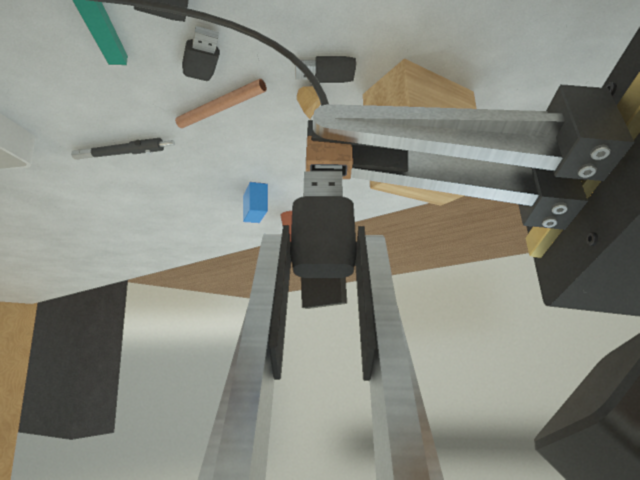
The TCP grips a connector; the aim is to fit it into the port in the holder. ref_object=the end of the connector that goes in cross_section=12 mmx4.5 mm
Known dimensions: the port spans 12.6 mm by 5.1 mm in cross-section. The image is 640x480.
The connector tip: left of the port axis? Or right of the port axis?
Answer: Left

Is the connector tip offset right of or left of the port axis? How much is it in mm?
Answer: 1.9 mm left

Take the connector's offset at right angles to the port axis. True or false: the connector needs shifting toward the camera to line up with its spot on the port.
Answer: False

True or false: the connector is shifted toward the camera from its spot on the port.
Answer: True

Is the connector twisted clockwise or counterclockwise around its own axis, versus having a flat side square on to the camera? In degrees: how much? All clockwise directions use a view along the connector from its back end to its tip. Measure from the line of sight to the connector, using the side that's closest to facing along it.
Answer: 1° clockwise

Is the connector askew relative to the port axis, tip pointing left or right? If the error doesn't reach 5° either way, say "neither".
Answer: neither
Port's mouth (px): (328,170)
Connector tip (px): (322,175)
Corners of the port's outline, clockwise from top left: (311,164), (346,165), (345,175), (311,174)
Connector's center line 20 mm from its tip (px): (323,225)
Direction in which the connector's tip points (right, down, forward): [0.00, -0.81, 0.59]
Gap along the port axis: 14.8 mm
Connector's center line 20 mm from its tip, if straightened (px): (322,225)
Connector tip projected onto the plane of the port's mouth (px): (323,144)
